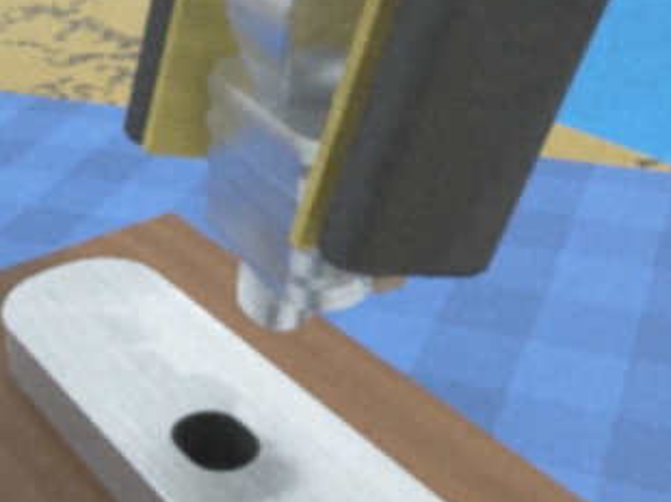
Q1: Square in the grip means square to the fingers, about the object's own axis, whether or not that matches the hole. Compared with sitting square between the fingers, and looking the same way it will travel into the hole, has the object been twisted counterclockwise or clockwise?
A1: clockwise
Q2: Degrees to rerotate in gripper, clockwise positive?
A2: -7.1°
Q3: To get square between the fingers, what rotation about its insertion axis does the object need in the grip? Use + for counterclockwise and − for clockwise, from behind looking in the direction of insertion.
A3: 7.1°
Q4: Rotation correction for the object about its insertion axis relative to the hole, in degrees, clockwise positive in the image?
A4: -7.1
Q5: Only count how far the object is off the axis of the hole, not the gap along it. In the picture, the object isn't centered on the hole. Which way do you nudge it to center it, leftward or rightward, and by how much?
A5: Leftward, 7 mm
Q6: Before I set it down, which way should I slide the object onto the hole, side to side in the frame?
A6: Left
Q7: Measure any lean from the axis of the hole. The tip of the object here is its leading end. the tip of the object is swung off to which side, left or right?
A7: left
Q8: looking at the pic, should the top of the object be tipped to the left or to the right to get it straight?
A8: left
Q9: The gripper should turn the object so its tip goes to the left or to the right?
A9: So the tip goes to the right.
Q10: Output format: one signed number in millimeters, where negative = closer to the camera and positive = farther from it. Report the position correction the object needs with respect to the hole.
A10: -13
